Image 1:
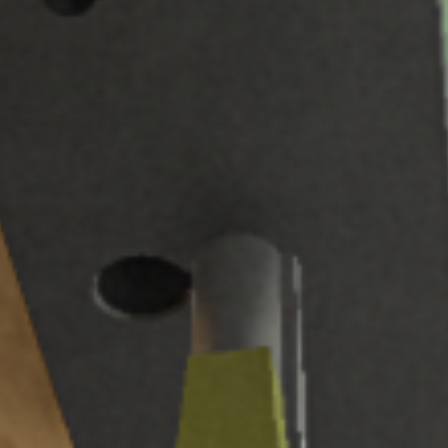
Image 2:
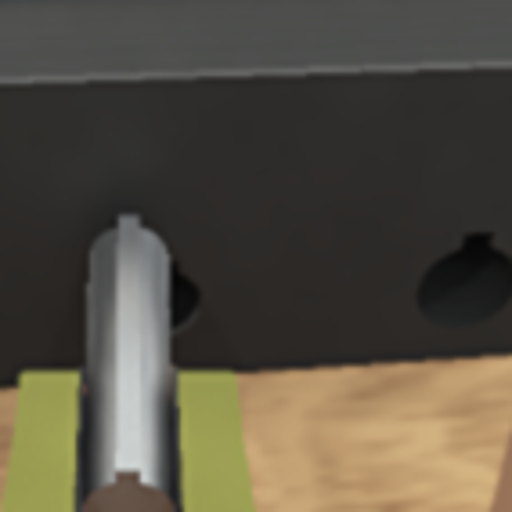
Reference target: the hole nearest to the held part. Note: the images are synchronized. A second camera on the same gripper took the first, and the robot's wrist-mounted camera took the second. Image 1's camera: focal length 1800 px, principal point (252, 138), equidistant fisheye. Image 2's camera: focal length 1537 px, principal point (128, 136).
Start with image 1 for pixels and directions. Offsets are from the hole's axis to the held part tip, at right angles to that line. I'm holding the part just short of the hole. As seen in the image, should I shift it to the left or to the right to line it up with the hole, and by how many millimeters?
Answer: To the left, 10 mm
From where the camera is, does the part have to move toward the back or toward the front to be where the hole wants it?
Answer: back
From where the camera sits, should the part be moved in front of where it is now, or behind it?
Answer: behind
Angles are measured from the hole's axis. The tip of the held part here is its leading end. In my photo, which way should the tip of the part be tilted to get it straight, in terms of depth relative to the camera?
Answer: Toward the camera
